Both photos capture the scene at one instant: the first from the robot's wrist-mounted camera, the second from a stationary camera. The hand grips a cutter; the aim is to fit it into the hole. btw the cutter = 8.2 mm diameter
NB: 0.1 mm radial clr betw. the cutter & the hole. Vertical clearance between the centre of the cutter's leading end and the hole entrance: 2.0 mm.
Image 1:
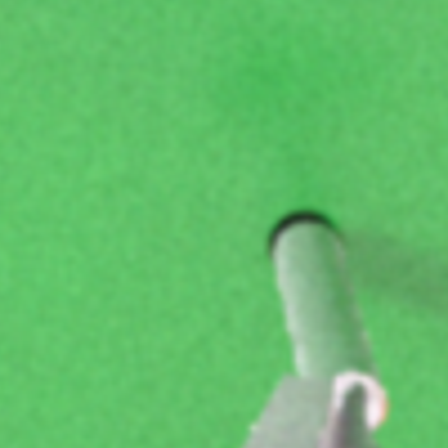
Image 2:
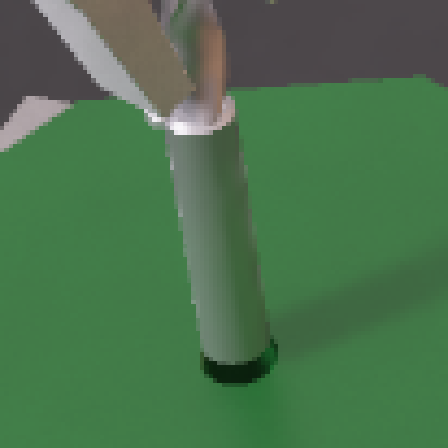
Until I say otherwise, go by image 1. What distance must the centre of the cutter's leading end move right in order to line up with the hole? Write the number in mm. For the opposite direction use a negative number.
0

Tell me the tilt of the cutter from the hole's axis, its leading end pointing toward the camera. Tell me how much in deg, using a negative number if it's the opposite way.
0.0
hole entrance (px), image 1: (304, 243)
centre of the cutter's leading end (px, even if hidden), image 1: (306, 249)
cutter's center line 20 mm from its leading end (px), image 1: (327, 330)
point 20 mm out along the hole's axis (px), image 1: (324, 322)
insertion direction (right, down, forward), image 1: [-0.15, -0.43, 0.89]
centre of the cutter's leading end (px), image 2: (236, 344)
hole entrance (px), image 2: (239, 356)
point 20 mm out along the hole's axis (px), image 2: (218, 233)
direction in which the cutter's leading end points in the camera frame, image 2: [0.07, 0.77, 0.63]
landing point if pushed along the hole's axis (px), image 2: (238, 356)
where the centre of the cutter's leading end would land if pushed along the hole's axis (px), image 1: (304, 242)
